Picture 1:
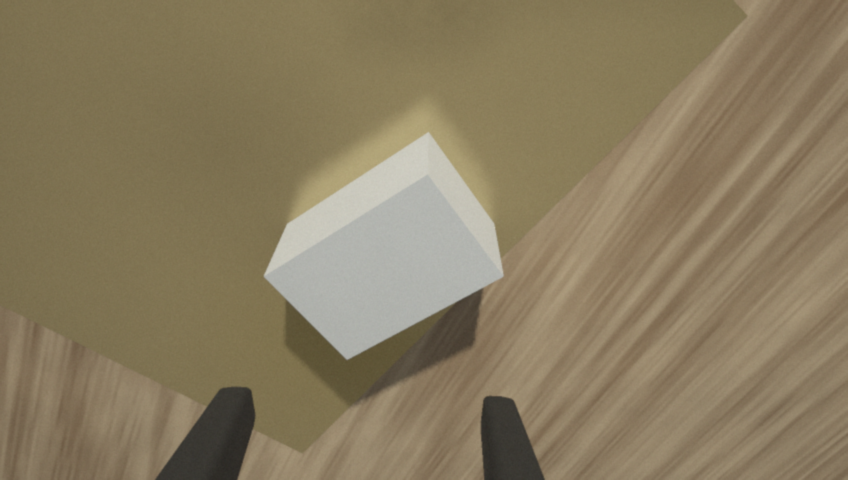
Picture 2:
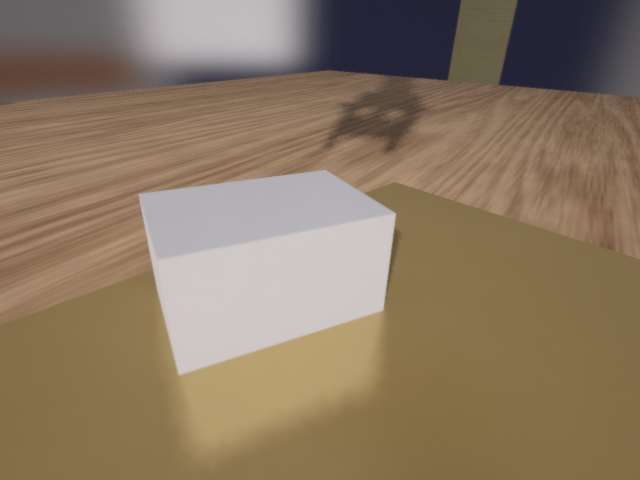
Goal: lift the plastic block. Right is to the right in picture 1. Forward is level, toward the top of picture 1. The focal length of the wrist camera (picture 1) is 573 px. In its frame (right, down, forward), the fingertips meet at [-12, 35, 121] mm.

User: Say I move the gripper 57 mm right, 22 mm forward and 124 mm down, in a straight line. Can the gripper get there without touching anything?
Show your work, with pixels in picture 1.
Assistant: Path of the gripper's tip: [367, 407] to [550, 113]
Height above the table: 167 mm to 42 mm
Nothing is in the way.
Answer: Yes

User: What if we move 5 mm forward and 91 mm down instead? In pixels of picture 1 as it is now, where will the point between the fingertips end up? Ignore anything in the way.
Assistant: [393, 192]
